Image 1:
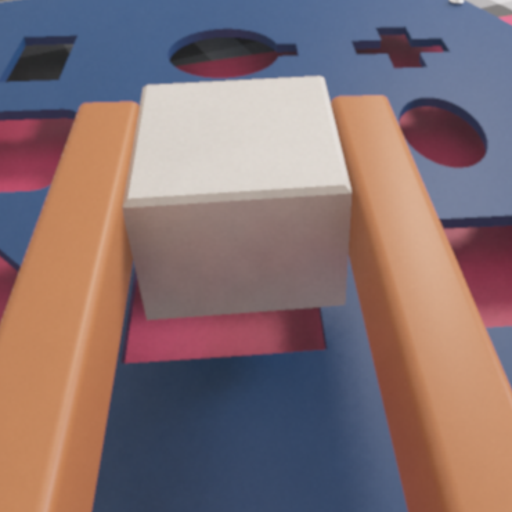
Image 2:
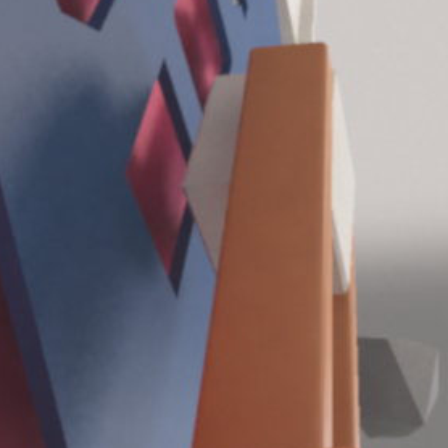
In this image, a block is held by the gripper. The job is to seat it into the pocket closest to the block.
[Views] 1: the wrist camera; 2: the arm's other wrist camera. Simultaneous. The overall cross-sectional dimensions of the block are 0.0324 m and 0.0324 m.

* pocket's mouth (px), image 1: (225, 281)
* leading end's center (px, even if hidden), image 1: (244, 246)
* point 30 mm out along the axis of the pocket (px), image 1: (215, 152)
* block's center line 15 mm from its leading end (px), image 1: (239, 183)
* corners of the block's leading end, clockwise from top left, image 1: (166, 197), (317, 187), (338, 304), (153, 318)
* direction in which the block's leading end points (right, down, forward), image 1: [0.01, 0.79, 0.61]
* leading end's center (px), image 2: (217, 186)
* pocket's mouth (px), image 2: (170, 176)
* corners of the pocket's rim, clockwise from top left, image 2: (164, 56), (203, 178), (177, 299), (125, 173)
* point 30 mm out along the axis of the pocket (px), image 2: (317, 165)
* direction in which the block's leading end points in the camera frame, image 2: [-0.99, 0.07, 0.10]
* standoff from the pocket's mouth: 9 mm
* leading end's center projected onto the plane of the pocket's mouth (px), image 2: (175, 190)
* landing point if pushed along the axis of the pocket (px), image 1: (246, 279)

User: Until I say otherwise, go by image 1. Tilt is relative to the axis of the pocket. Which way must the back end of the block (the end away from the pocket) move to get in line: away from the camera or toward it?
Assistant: Away from the camera

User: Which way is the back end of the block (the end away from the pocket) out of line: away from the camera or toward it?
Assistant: Toward it

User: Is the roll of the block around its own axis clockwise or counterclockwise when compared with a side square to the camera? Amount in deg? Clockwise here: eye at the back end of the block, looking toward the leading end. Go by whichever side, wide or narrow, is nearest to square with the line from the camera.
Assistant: 1.4° clockwise

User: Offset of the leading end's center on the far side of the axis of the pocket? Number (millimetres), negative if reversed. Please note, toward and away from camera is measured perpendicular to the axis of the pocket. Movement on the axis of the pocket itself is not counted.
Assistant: 0

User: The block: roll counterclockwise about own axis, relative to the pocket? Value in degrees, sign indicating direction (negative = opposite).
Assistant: 0.0
